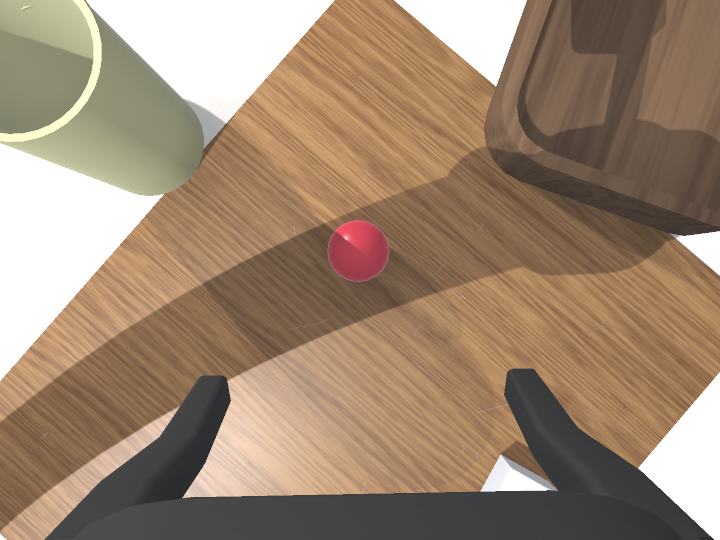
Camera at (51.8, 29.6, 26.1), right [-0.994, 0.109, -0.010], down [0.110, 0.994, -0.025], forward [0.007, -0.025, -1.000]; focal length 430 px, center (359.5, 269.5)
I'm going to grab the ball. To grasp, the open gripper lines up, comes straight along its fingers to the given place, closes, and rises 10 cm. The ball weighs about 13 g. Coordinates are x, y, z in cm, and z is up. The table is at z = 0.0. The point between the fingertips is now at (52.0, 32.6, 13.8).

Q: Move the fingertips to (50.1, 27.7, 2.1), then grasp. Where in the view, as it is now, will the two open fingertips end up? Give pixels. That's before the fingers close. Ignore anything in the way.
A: (320, 245) and (460, 242)

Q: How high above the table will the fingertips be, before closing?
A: 2.1 cm

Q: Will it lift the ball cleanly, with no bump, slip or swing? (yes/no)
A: yes

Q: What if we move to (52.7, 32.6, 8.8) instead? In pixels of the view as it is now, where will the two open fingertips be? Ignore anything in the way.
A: (252, 359) and (447, 355)

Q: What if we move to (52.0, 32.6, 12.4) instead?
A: (242, 378) and (490, 373)

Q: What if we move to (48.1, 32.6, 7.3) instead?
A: (365, 341) and (545, 337)
